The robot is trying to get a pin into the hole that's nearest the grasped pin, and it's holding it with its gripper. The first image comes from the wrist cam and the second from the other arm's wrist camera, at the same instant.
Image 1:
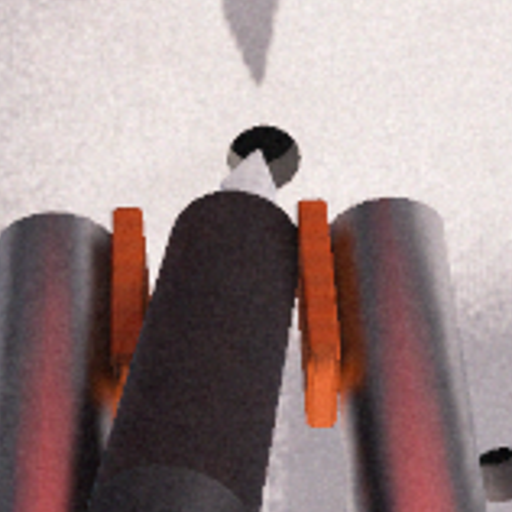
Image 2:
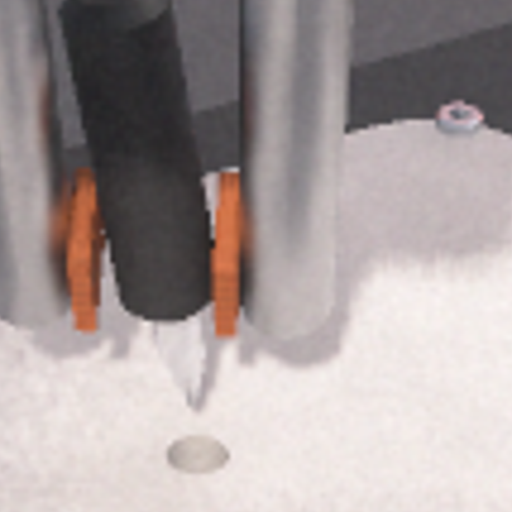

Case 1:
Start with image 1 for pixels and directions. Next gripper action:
Swing the pin's back end 8.8° to the right and 2.8° nearer to the camera, pivoting on its leading end. Shift the pin 2.9 mm further from the camera. Then push it straight in.
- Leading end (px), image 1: (257,153)
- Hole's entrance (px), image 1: (263,159)
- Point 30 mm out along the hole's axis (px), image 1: (280,315)
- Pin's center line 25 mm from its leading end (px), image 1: (223,300)
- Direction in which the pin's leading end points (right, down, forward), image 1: [0.11, -0.49, 0.86]
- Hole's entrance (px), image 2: (197,454)
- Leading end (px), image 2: (192,405)
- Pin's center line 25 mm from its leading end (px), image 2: (158,229)
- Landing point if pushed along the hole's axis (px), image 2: (192,439)
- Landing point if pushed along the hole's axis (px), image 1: (255,132)
